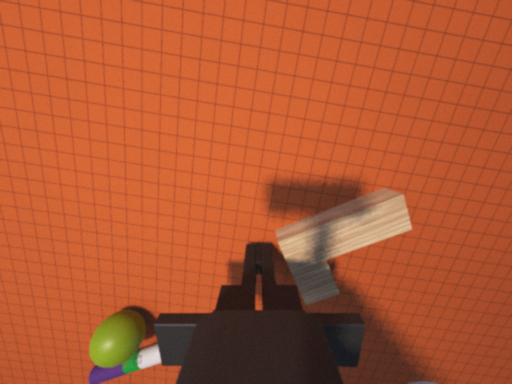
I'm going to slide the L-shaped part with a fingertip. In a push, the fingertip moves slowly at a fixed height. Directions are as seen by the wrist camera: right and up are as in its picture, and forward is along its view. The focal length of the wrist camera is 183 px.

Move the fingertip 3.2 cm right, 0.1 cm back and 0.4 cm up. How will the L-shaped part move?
It slides along with almost no turn.
